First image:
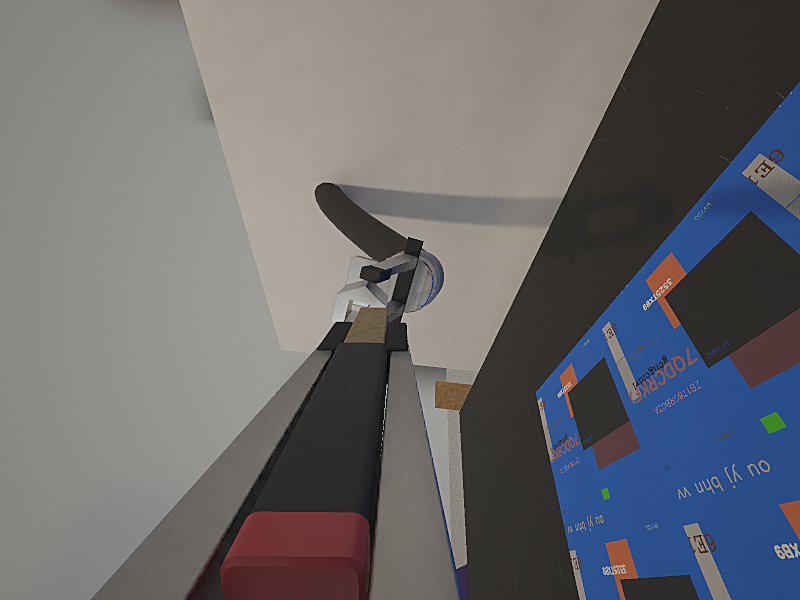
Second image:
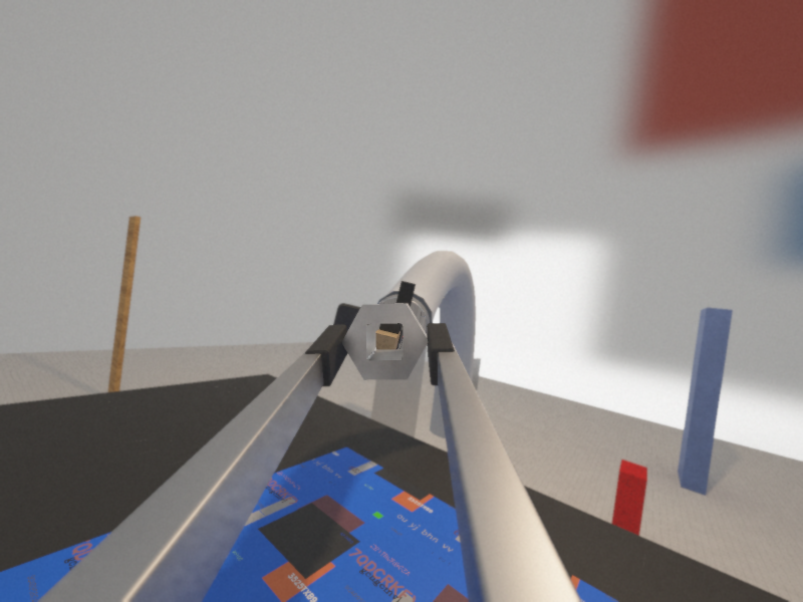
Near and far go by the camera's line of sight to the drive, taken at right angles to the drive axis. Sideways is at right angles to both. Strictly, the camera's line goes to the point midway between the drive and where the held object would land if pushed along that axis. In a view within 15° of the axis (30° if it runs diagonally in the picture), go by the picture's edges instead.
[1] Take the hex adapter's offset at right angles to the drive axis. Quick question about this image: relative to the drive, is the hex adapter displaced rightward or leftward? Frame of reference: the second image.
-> It's displaced rightward.
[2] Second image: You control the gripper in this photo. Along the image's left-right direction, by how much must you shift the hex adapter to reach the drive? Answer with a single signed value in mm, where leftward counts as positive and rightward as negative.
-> +6.9 mm
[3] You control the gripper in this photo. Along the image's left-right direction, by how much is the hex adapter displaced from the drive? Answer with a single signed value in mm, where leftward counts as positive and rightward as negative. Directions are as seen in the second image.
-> -6.9 mm
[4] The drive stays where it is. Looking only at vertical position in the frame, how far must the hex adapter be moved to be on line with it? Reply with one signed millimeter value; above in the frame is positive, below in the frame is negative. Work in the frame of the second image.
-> -9.4 mm
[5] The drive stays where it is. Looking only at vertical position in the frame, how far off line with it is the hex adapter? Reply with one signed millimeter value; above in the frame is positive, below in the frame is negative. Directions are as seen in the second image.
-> +9.4 mm
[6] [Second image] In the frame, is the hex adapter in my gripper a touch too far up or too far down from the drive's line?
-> up
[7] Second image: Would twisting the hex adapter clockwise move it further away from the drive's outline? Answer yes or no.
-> No
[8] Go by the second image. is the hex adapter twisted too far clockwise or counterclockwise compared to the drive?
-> counterclockwise
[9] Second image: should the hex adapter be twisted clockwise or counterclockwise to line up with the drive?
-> clockwise
